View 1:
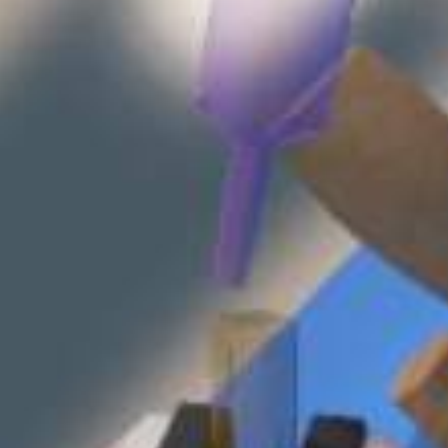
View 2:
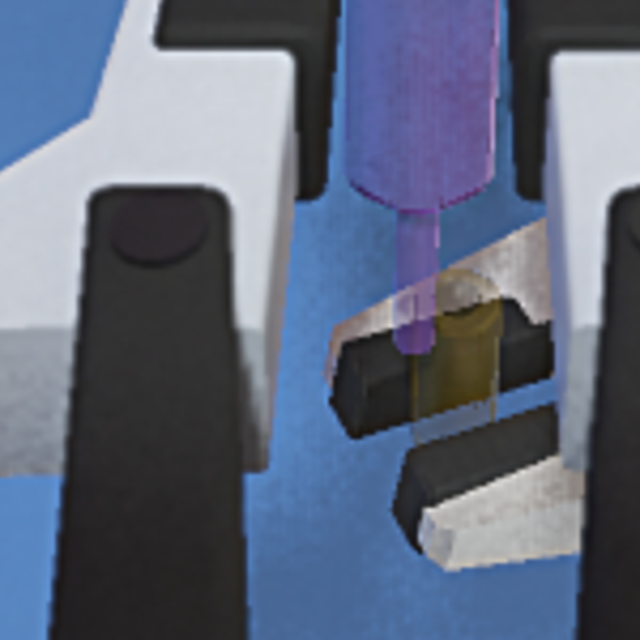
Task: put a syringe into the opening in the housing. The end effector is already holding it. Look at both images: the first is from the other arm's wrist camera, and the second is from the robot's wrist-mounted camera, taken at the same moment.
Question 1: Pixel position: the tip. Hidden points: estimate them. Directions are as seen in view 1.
(230, 281)
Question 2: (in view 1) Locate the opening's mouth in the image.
(253, 321)
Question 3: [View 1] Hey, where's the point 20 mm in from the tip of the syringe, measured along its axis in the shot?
(272, 54)
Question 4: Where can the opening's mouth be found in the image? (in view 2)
(457, 298)
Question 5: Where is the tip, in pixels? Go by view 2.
(414, 343)
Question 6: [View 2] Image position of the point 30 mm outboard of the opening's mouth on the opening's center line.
(467, 7)
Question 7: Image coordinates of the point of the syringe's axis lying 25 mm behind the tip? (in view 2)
(421, 53)
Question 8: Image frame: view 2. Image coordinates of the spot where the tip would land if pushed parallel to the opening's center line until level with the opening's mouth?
(413, 356)
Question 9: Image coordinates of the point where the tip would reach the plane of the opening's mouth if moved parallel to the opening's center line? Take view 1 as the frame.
(230, 298)
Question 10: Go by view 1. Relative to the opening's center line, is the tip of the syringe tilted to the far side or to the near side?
Far side
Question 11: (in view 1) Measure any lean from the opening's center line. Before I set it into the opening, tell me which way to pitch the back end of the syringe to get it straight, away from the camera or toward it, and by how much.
Away from the camera by 9°
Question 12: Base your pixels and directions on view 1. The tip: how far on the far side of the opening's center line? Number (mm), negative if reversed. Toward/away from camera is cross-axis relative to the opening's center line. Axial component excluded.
6.3
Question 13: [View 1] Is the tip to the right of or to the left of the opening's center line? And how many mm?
Left, 1.9 mm
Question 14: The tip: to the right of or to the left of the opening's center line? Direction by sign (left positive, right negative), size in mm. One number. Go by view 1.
1.9
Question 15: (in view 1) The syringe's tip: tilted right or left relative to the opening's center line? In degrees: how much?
Left, 9 deg
